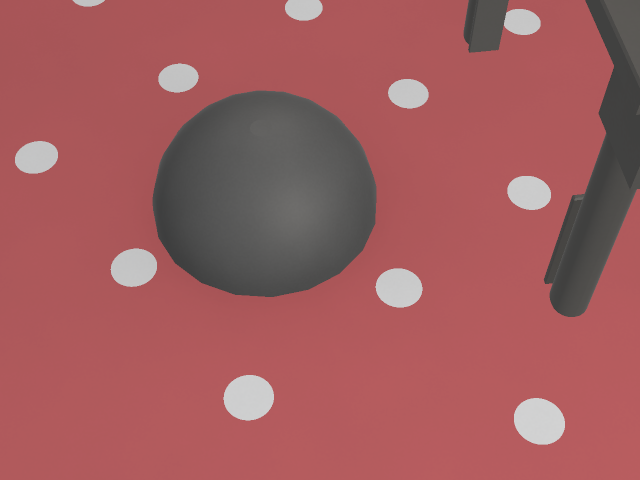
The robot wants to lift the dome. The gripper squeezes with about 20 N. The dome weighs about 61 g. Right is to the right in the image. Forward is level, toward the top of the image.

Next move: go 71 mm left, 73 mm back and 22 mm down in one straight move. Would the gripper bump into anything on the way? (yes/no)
yes
